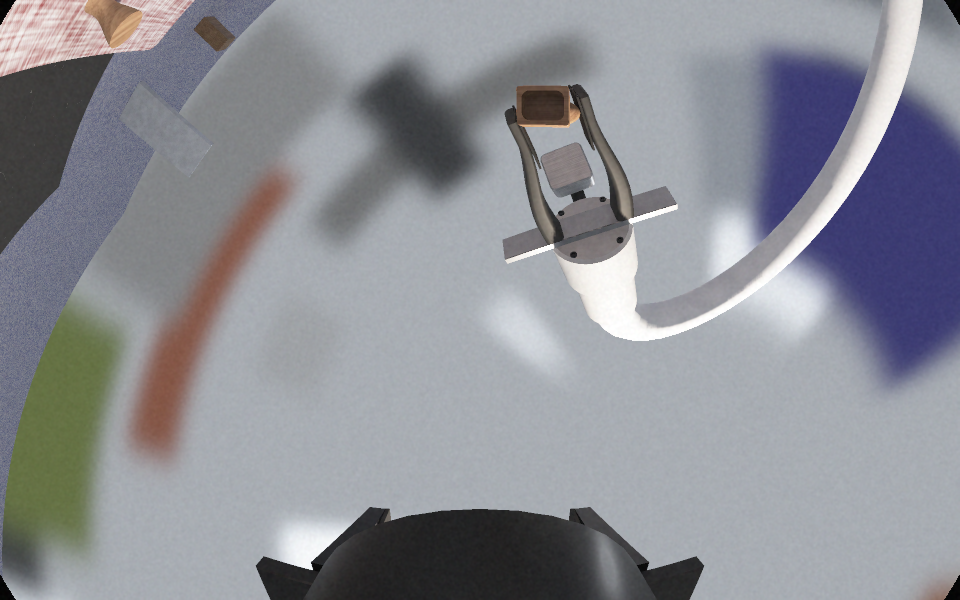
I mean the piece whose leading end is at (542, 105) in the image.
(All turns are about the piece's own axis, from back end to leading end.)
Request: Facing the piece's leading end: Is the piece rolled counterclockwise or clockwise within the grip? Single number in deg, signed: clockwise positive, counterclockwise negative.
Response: 22

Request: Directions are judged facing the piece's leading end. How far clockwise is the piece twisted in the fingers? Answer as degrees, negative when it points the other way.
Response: 22
